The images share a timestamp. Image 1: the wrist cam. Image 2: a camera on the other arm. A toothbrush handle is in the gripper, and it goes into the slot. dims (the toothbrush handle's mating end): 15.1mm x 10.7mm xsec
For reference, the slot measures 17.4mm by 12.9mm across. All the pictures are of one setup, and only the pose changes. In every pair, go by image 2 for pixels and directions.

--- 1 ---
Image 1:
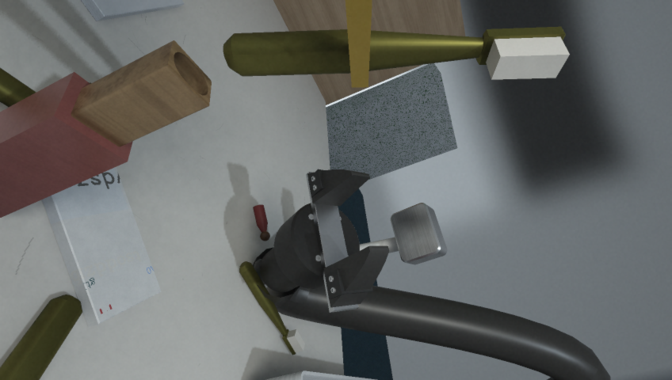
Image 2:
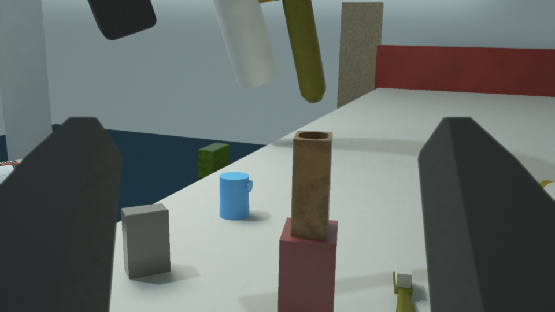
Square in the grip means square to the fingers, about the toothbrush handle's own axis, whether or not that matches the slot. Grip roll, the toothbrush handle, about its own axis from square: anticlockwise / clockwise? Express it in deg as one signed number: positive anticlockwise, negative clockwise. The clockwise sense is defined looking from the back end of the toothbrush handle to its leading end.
0.0

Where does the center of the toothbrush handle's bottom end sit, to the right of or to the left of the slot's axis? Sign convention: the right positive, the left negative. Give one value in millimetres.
0

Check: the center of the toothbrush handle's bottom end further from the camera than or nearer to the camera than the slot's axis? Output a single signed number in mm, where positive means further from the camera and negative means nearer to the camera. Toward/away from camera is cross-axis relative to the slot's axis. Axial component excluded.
0

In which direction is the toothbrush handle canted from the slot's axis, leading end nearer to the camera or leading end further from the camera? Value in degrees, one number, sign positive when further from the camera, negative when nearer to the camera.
17.7

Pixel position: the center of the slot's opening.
(313, 135)

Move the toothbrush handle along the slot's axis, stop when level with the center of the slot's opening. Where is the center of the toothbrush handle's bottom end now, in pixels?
(313, 135)

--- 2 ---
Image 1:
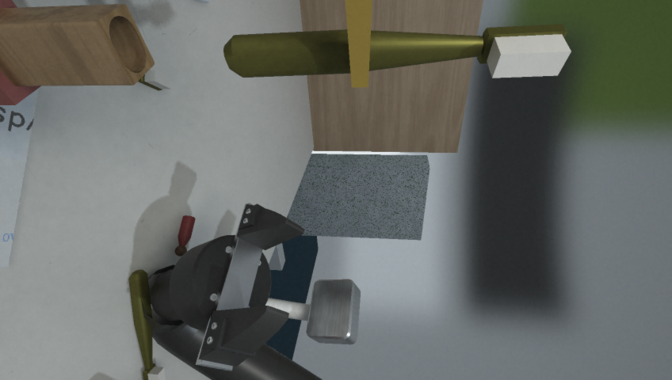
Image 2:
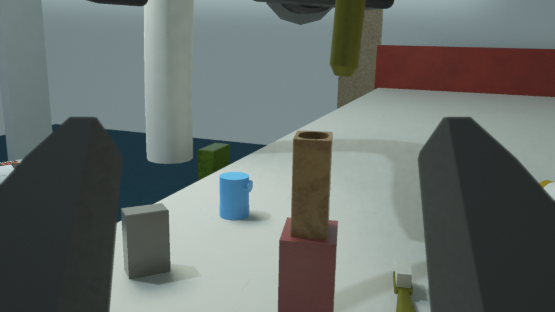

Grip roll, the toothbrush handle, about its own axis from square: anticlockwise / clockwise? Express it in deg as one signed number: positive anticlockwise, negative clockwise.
-0.7

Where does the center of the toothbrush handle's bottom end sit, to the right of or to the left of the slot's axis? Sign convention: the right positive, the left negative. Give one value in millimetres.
11

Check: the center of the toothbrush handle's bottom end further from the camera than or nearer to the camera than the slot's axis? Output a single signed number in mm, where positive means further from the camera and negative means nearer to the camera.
-10

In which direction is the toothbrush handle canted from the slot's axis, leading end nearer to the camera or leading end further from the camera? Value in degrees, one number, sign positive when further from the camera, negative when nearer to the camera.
0.0

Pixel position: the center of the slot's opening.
(313, 135)

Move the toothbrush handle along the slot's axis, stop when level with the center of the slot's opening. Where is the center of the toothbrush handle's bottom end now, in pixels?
(339, 141)

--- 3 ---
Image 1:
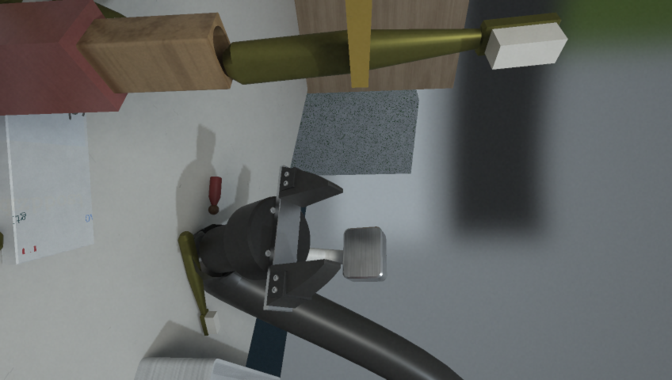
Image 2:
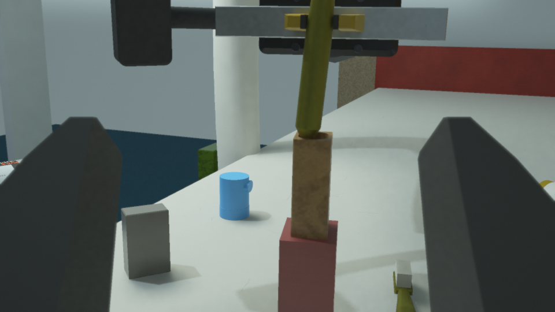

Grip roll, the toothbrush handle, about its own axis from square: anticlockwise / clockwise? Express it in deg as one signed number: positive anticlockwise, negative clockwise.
0.0

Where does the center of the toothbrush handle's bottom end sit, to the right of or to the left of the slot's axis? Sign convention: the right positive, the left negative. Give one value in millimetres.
-3

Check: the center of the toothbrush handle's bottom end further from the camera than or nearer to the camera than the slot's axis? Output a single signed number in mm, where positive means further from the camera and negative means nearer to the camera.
-3

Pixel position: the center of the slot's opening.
(313, 135)

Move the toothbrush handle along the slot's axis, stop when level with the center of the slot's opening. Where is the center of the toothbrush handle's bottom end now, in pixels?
(307, 136)
